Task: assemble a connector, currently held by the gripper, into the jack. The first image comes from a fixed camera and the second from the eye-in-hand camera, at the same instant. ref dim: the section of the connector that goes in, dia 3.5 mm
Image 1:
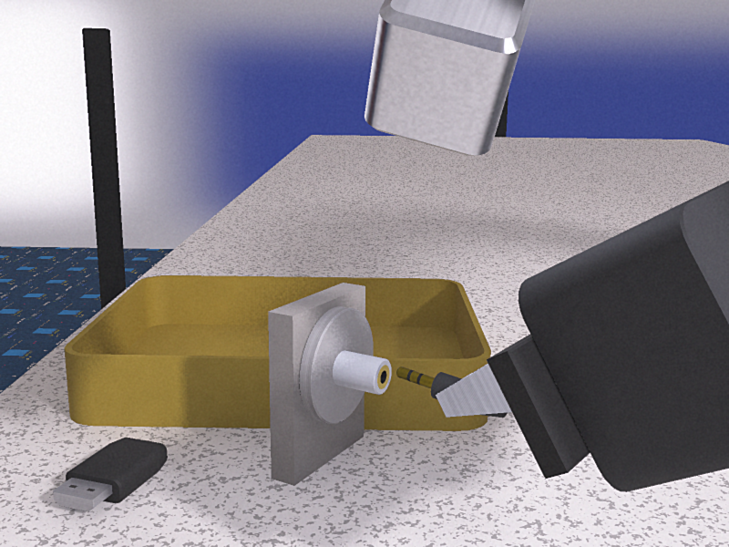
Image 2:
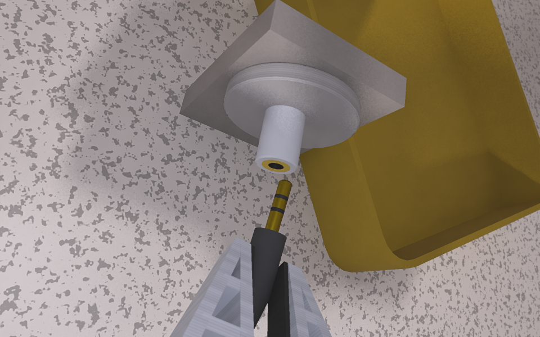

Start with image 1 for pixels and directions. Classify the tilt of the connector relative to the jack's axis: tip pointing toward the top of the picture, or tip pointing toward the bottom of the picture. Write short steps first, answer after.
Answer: Tip at (398,371)
10 mm back along its center line: (426,381)
If it were straight, that would be at (427,377)
The difference has a component of 3.8 px toward the bottom of the picture
At about 3.34 px/mm, that's 3.8 / 3.34 = 1.1 mm
Its rear end leans asin(1.1 / 10) = 6° that way, so its tip points toward the top of the picture
Answer: Up
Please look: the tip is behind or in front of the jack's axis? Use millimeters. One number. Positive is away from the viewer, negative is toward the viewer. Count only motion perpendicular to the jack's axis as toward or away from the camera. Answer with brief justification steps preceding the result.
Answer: Image 1: tip at (398,371), jack at (383,377)
Image 2: tip at (286,181), jack at (275,166)
Let g be the gap along the axis, d the offset away from image 1's camera, and s the offset downward in image 1
s ≈ -2.7 mm
In image 1 it looks 4.2 mm out along the axis: 0.89 g + 0.45 d = 4.2
In image 2 it looks 3.3 mm across the axis (right is positive): 0.62 d - 0.79 s = 3.3
Solving: g = 3.8 mm, d = 1.9 mm
Answer: 1.9
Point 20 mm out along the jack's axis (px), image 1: (442,389)
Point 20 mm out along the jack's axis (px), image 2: (261,240)
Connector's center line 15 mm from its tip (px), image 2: (269,237)
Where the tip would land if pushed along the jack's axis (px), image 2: (288,168)
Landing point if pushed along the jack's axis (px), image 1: (387,369)
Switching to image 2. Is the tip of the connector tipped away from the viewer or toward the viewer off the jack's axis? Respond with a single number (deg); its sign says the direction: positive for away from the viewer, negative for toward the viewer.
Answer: -2
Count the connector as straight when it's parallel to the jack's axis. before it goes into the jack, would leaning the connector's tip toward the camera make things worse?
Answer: yes
